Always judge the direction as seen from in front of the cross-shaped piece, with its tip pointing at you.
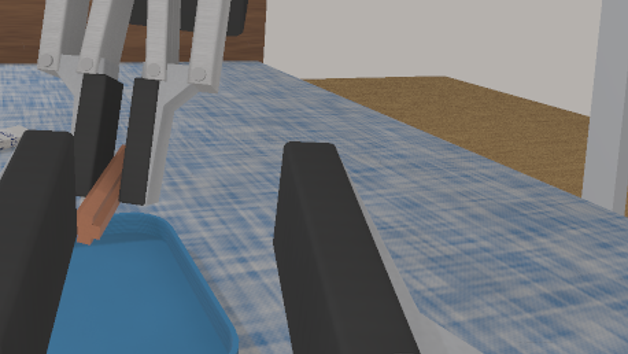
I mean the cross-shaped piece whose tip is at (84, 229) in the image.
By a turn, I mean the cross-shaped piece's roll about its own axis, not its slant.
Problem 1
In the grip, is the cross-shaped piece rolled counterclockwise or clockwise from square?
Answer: Clockwise
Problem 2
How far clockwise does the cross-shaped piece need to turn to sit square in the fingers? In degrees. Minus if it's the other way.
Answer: -6
